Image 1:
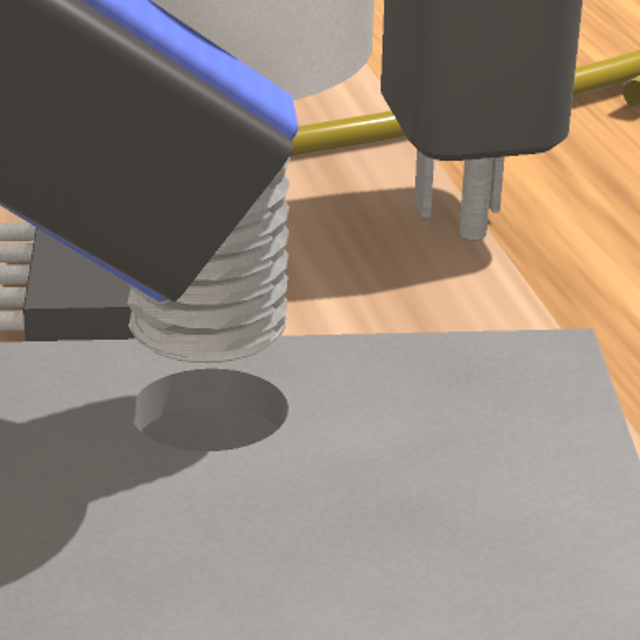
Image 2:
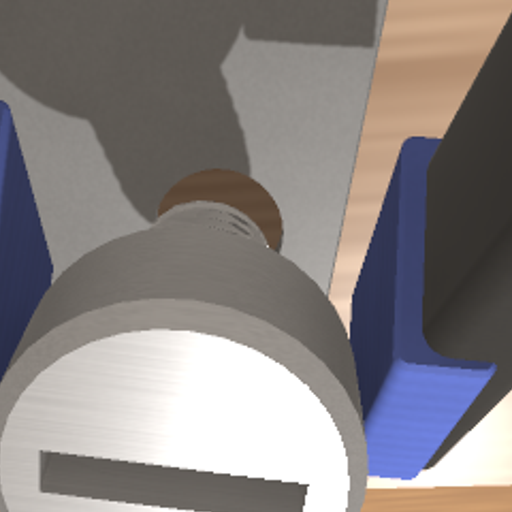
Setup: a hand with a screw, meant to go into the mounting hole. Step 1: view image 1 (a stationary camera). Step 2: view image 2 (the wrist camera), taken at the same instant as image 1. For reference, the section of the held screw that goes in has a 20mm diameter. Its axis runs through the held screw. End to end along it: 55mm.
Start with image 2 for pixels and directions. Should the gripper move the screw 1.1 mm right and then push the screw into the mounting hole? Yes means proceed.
Yes. It's already straight, so go ahead.

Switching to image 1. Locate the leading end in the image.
(208, 326)

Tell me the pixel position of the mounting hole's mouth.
(209, 408)

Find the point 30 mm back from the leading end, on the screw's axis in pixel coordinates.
(204, 94)

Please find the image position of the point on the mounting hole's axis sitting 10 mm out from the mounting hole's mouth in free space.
(208, 340)

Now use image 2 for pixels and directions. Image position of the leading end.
(205, 265)

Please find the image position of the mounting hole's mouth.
(218, 234)

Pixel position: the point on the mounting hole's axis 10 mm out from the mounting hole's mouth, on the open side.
(214, 258)

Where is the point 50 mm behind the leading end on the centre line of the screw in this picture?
(176, 458)

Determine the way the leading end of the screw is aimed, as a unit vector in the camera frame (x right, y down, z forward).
[0.07, -0.57, 0.82]

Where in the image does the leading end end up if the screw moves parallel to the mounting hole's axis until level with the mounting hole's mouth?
(210, 233)

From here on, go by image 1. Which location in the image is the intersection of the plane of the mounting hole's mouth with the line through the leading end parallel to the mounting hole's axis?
(209, 413)
